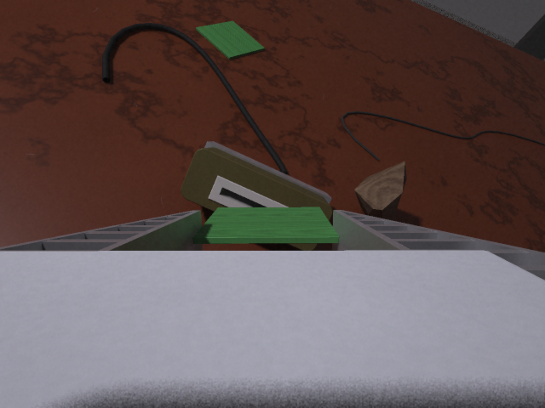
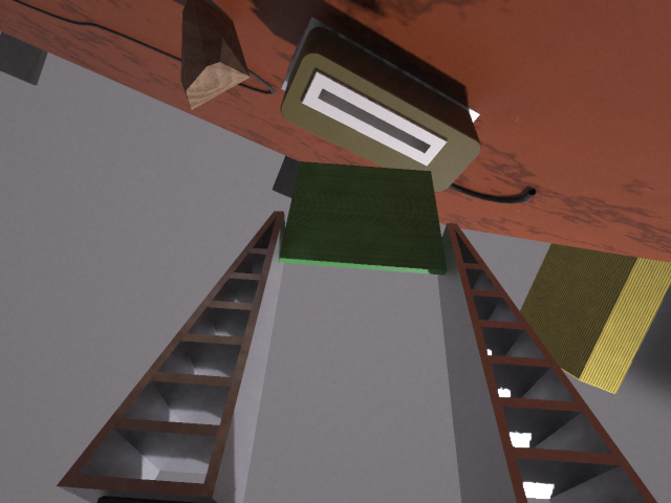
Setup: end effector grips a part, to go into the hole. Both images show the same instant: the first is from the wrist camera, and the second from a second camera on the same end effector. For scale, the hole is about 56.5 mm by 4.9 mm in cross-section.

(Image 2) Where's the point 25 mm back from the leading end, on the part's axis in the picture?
[364, 207]
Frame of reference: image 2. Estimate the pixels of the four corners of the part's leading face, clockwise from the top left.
[299, 161], [430, 170], [429, 175], [300, 166]
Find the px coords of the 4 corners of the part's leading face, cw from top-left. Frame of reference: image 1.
[217, 207], [319, 207], [319, 211], [218, 212]
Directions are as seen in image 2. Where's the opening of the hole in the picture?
[376, 122]
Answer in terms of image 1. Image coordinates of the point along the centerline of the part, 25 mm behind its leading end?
[267, 221]
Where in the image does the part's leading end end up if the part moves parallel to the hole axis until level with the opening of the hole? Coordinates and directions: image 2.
[365, 133]
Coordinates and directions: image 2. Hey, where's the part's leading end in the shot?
[365, 168]
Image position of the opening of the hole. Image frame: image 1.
[262, 209]
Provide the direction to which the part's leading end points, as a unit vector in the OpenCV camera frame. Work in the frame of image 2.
[0.06, -0.74, 0.67]
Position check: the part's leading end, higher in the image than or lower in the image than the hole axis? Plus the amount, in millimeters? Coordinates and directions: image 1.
5.9 mm higher
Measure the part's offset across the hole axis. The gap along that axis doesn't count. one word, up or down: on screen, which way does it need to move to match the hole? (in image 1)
down
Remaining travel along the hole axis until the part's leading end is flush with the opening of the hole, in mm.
27.1 mm
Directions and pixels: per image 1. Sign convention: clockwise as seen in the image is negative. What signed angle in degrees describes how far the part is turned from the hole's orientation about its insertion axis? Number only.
24.8
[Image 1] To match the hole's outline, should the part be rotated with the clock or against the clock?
with
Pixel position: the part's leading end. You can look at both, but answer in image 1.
[268, 209]
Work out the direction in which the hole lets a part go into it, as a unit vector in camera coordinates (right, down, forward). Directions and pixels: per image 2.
[0.05, -0.74, 0.68]
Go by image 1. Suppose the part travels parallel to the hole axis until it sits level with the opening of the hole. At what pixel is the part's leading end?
[270, 200]
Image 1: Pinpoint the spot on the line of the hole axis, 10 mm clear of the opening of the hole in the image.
[261, 213]
